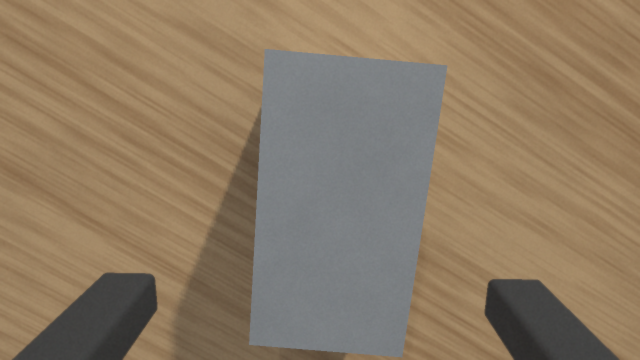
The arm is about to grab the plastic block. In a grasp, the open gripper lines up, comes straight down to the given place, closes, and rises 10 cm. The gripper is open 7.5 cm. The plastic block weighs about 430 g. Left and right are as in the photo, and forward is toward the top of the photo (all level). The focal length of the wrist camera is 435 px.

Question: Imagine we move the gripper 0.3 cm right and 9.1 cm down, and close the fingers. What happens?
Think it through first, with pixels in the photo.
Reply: Open fingertips: [243, 186] and [416, 189]
Their height above the table: 3.9 cm
Way in: clear.
The fingers overlap it by 2.7 cm from their tips.
Width at the pads: 6.2 cm
Once gripped, the pads press on it head-on.
Weight: about 430 g
Center of mass: [337, 192], 0.4 cm horizontally from the middle of where it's gripped
The pads can hold that.
Answer: It's held firmly, and lifts cleanly.

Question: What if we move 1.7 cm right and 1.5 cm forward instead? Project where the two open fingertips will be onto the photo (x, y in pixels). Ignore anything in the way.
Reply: [229, 231] and [571, 236]

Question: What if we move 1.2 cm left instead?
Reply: [104, 291] and [432, 297]
